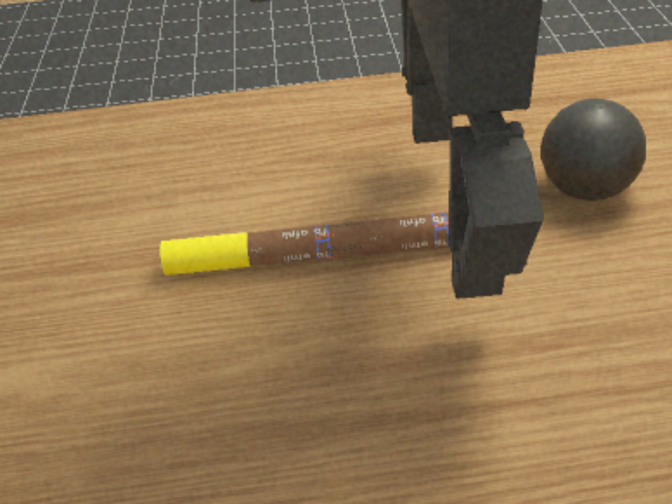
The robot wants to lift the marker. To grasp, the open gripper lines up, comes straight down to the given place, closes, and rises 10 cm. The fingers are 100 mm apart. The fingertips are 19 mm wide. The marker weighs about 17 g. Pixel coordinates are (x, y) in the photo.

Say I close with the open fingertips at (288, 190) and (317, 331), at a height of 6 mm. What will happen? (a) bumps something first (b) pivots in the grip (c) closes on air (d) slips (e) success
e
